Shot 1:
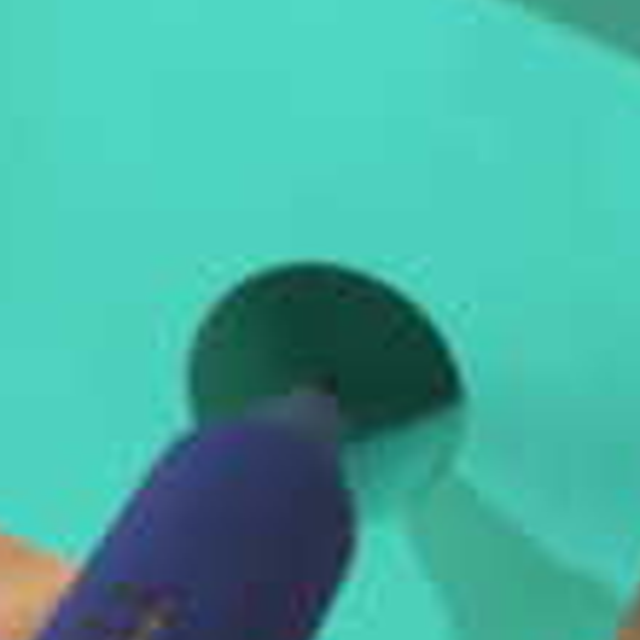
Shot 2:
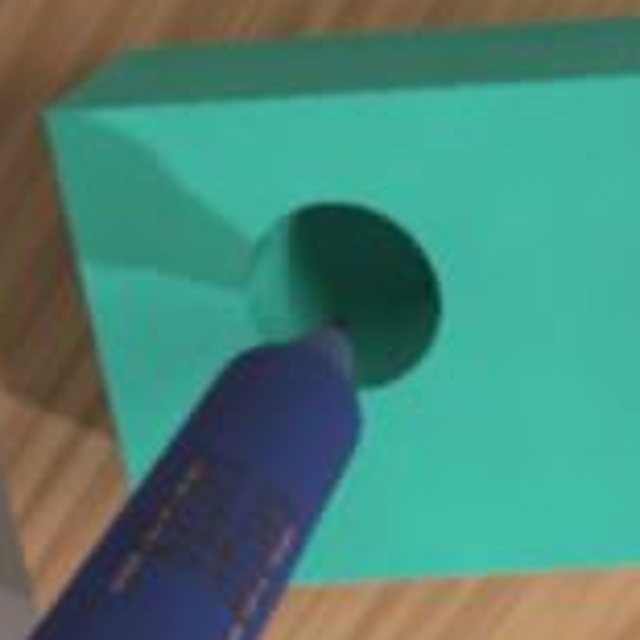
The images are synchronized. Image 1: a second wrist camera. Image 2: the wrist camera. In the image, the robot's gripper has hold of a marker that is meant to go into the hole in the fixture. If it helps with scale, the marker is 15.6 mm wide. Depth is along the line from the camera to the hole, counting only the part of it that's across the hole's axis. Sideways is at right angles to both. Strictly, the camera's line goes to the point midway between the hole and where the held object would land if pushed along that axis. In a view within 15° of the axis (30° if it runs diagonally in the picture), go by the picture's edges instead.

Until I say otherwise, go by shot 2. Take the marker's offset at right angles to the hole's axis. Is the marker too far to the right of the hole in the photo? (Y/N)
Y
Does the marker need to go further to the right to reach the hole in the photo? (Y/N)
N
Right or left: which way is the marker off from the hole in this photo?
It's off to the right.
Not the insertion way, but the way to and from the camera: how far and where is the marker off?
1.8 mm too far from the camera
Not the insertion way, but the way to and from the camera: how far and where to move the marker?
1.8 mm closer to the camera
